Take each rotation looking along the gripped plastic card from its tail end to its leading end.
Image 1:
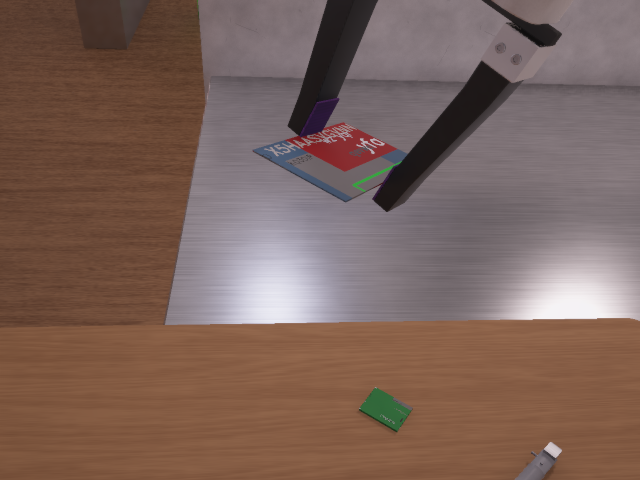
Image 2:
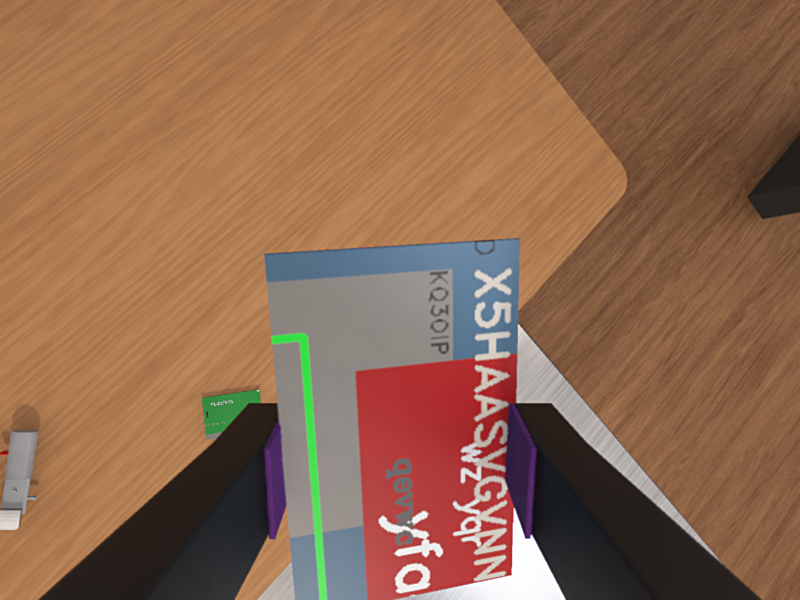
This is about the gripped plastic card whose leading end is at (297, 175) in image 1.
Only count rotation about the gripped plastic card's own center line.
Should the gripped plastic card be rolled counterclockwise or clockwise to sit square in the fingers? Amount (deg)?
Counterclockwise, 13°

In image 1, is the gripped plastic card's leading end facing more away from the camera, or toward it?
Toward

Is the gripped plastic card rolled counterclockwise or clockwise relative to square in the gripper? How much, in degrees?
Clockwise, 13°
